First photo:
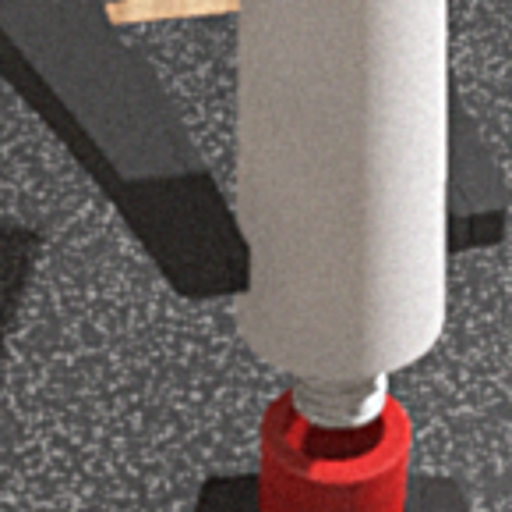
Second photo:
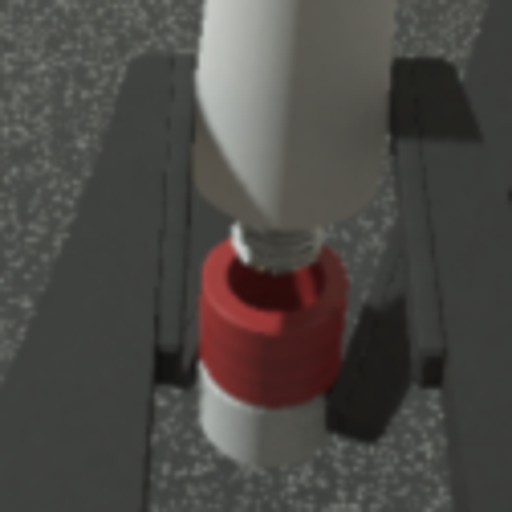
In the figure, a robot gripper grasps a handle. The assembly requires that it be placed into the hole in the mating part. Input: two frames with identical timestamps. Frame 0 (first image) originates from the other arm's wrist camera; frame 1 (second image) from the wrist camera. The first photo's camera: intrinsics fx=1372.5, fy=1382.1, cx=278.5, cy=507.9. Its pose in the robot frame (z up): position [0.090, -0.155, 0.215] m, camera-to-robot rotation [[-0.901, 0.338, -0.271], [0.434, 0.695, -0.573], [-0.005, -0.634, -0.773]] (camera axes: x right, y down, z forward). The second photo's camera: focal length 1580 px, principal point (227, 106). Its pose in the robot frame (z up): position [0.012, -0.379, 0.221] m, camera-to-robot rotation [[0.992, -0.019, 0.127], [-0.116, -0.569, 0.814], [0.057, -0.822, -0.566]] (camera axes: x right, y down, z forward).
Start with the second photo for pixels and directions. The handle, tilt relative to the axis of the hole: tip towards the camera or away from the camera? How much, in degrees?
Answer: 0.1 deg towards
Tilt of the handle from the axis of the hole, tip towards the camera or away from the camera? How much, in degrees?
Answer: 0.1 deg towards
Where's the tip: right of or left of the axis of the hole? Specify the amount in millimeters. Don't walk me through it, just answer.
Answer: 0.0 mm
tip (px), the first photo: (338, 398)
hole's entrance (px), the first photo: (334, 425)
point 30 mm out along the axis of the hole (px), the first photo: (345, 190)
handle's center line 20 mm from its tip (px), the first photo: (339, 243)
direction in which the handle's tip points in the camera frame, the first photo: [0.02, 0.69, 0.73]
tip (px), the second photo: (277, 242)
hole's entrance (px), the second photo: (275, 276)
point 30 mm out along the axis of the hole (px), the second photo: (287, 63)
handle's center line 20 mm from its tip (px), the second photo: (291, 101)
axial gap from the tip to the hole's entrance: 4.6 mm
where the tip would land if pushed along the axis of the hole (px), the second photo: (275, 272)
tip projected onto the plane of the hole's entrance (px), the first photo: (336, 429)
